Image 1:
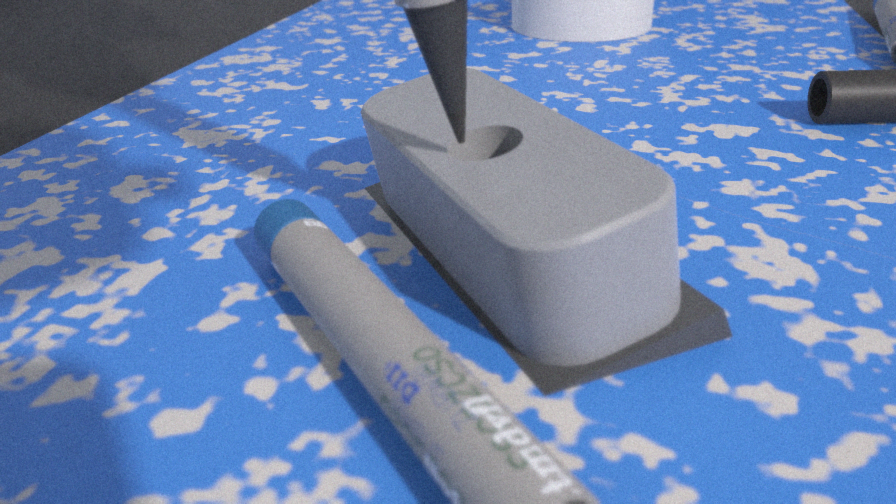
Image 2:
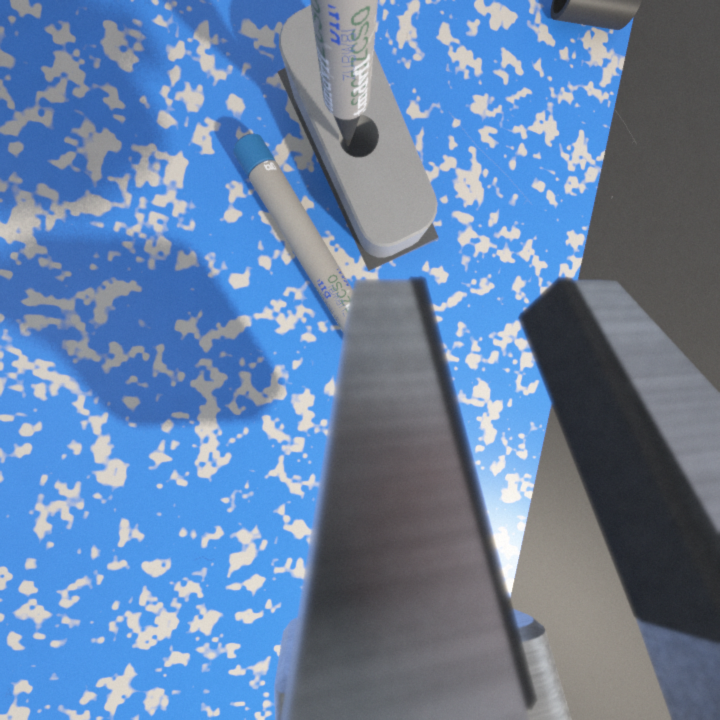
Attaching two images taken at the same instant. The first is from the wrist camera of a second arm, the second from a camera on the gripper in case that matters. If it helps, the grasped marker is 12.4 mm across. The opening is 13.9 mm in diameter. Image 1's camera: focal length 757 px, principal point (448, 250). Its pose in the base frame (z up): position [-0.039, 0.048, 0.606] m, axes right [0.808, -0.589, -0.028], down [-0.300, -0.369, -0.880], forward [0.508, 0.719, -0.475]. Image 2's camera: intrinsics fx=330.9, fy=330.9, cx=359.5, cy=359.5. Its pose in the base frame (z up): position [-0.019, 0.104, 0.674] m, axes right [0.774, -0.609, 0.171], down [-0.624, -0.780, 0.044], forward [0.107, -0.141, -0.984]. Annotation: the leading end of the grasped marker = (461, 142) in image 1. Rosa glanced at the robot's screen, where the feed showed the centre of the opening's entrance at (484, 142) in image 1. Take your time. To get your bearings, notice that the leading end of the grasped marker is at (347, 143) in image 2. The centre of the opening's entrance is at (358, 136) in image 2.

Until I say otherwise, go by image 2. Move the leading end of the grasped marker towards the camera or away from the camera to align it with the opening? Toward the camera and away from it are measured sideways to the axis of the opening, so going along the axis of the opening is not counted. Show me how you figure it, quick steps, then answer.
Image 2: leading end at (347, 143), opening at (358, 136)
Image 1: leading end at (461, 142), opening at (484, 142)
Let g be the gap along the axis, d the offset away from image 2's camera, and s the offset to the right in image 2
s ≈ -3.9 mm
In image 2 it looks -2.1 mm out along the axis: 0.45 g + 0.89 d + 0.03 s = -2.1
In image 1 it looks 0.9 mm out along the axis: 0.91 g + 0.42 d - 0.01 s = 0.9
Solving: g = 2.6 mm, d = -3.5 mm
Final answer: away
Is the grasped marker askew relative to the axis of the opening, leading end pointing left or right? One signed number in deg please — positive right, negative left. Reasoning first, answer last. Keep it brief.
Leading end at (347, 143)
30 mm back along its center line: (346, 81)
If it were straight, that would be at (343, 80)
The difference has a component of 2.8 px right
At about 4.02 px/mm, that's 2.8 / 4.02 = 0.7 mm
Its tail end leans asin(0.7 / 30) = 1° that way, so its leading end points left
Final answer: -1
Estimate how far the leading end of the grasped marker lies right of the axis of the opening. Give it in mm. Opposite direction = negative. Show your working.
Leading end at (347, 143), opening at (358, 136)
Gap along the axis ≈ 2.6 mm
Pushed straight in, it lands at (348, 147)
Its miss has a component of 11.2 px left
Scale that way ≈ 2.9 px/mm
Offset = 11.2 / 2.9 = 3.9 mm
Final answer: -3.9
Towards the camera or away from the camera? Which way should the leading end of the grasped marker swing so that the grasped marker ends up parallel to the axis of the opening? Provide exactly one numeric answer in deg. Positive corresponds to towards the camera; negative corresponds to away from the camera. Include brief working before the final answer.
Leading end at (347, 143)
30 mm back along its center line: (346, 81)
If it were straight, that would be at (343, 80)
The difference has a component of 1.1 px towards the camera
At about 4.42 px/mm, that's 1.1 / 4.42 = 0.2 mm
Its tail end leans asin(0.2 / 30) = 0° that way
Final answer: 0
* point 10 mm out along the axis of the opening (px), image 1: (474, 90)
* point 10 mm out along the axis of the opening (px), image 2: (358, 118)
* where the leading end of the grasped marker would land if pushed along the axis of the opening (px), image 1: (464, 155)
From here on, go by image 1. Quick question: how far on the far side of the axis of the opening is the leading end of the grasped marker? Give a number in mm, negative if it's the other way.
-3.4
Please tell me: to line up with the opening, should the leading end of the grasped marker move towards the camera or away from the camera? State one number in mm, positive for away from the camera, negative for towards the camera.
+3.4
